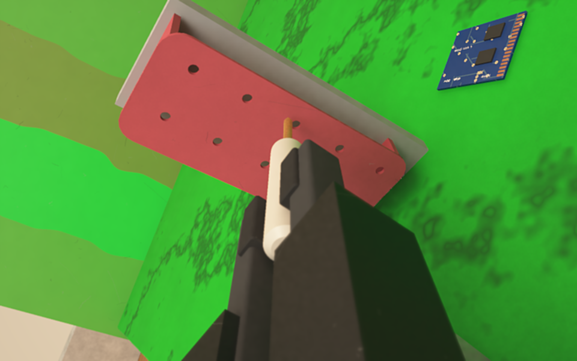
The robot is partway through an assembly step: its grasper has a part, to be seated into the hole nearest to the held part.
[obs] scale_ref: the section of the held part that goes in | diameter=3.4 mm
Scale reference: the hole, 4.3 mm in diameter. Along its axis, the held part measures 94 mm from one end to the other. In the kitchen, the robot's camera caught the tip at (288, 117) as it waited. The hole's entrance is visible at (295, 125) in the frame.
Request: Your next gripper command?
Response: Tilt the part's tail end 4 degrees right and 12 degrees to the far side, pivoting on its tip. Move the part 0.3 cm right and 0.6 cm to the far side. Then push it straight in.
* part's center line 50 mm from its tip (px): (287, 171)
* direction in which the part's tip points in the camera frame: [0.00, -0.46, 0.89]
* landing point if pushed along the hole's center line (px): (287, 115)
